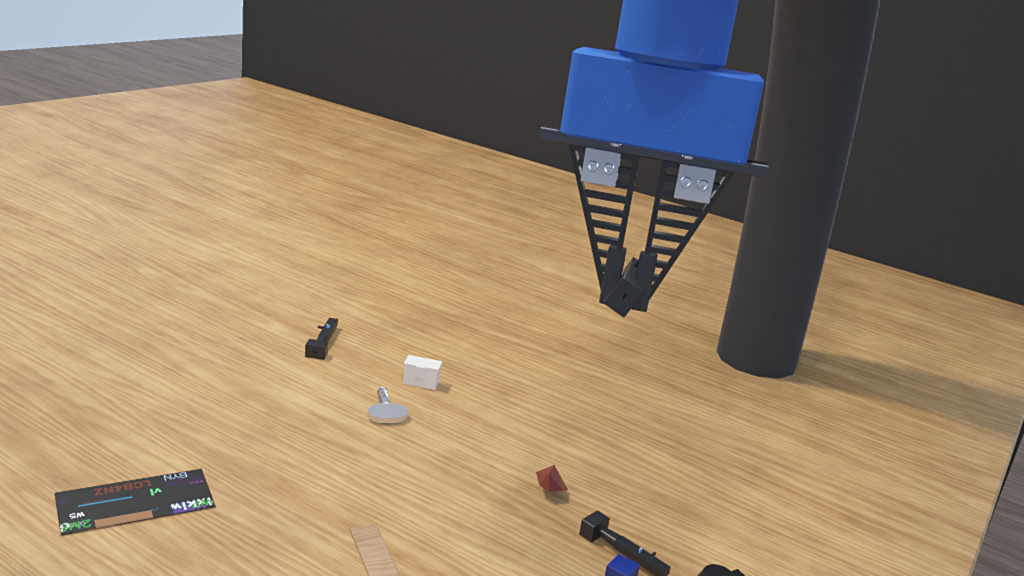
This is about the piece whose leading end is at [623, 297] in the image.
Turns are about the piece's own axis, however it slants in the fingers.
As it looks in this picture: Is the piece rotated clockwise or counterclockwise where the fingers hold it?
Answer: clockwise
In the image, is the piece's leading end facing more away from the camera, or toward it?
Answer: toward
